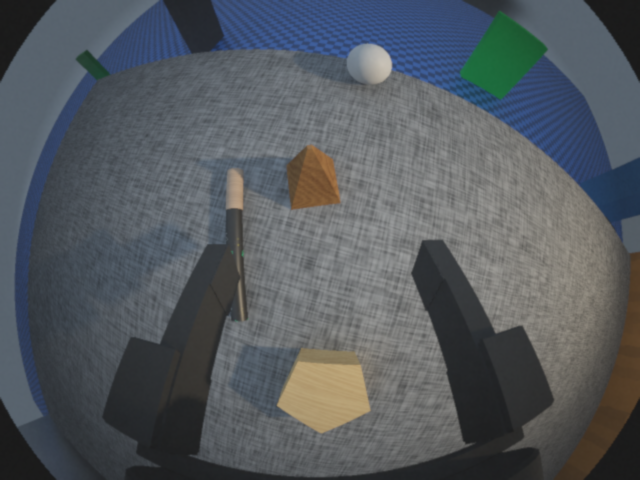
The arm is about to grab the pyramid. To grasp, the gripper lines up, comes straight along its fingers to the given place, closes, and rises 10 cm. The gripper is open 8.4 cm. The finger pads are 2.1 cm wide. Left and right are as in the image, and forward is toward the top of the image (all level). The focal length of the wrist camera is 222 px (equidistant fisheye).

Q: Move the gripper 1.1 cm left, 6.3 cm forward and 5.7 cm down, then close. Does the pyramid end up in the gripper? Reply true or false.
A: false
